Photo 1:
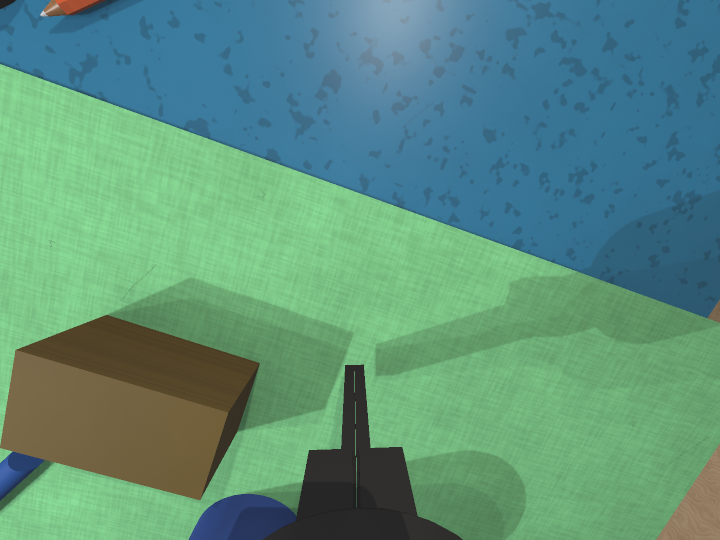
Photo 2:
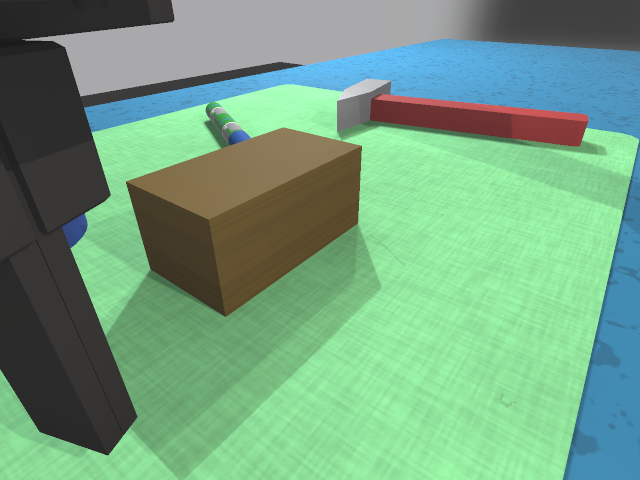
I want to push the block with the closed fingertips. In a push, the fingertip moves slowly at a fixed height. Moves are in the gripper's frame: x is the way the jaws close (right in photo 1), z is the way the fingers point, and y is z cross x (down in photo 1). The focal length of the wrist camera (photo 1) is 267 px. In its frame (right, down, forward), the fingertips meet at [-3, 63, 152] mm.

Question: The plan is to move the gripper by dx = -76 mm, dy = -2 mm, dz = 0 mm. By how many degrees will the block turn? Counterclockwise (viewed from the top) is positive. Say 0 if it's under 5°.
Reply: 0
